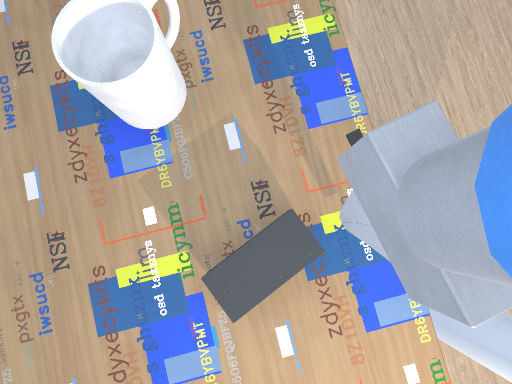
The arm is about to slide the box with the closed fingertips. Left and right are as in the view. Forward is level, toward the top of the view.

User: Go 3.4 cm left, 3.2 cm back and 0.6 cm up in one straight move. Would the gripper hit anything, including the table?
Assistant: Yes.
